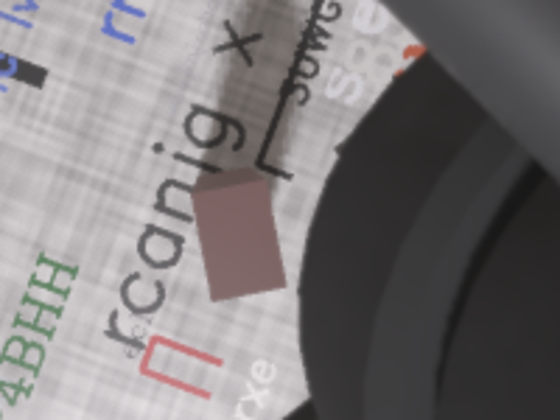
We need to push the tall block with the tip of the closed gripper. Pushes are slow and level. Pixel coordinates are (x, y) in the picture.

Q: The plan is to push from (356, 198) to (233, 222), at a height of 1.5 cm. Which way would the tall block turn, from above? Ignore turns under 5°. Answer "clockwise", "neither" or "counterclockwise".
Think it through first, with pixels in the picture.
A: In the picture, it goes mostly left.
The center of mass is at (233, 221). Projected to the push's height, it's at (230, 211).
The push's line passes below the center of mass.
Pushing left, below the center of mass, turns it clockwise.
Answer: clockwise
